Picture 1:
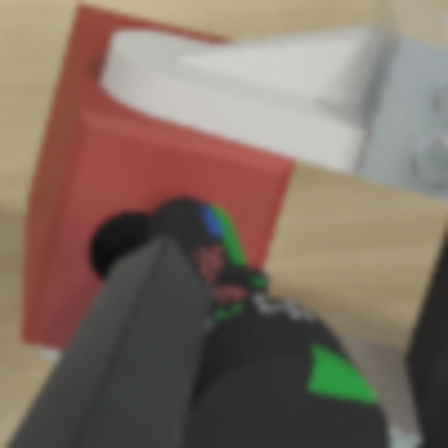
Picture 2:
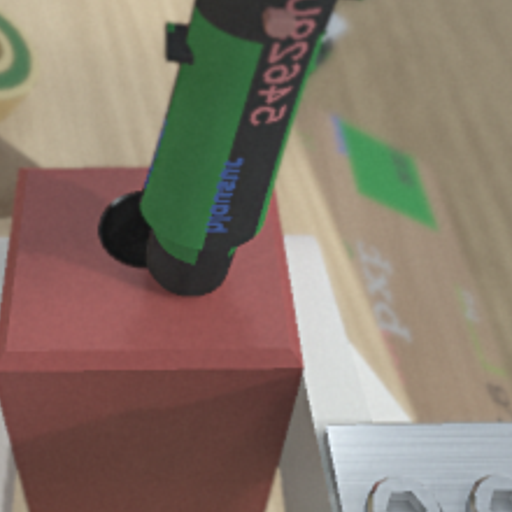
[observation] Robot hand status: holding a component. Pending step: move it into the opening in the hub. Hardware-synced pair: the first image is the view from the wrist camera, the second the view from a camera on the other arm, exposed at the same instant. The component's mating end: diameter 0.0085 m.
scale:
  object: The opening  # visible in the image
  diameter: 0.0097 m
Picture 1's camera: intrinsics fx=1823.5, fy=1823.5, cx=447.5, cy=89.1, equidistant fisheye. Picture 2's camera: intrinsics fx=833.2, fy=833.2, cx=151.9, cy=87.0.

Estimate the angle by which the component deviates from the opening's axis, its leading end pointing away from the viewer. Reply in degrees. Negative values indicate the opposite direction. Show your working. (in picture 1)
If it were straight, the component would be seen about 23° from end-on
It's seen about 16° from end-on
Its rear end leans 23 - 16 = 7° toward the viewer, so its leading end points away from the viewer
Answer: 7
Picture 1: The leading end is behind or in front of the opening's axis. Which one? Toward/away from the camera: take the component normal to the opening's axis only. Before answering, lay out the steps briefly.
Picture 1: leading end at [183, 231], opening at [132, 252]
Picture 2: leading end at [186, 262], opening at [146, 228]
Let g be the gap along the axis, d the offset away from picture 1's camera, and s the offset to the right in picture 1
s ≈ 5.9 mm
In picture 1 it looks -1.8 mm out along the axis: 0.39 g + 0.92 d - 0.03 s = -1.8
In picture 2 it looks -3.4 mm out along the axis: 0.6 g - 0.3 d - 0.74 s = -3.4
Solving: g = 0.6 mm, d = -2.0 mm
Answer: in front
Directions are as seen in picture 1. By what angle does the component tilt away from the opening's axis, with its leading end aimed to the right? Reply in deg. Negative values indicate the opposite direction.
-4
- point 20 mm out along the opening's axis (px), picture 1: [140, 328]
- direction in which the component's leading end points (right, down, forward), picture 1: [-0.25, -0.18, 0.95]
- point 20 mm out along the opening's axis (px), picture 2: [146, 91]
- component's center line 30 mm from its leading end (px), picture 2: [252, 39]
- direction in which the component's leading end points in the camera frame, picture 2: [-0.14, 0.71, 0.69]
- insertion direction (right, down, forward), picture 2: [-0.01, 0.73, 0.69]
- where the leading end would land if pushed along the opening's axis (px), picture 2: [186, 265]
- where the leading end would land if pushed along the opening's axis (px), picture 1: [182, 229]
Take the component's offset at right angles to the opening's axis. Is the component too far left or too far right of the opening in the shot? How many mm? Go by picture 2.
Right, 4.2 mm
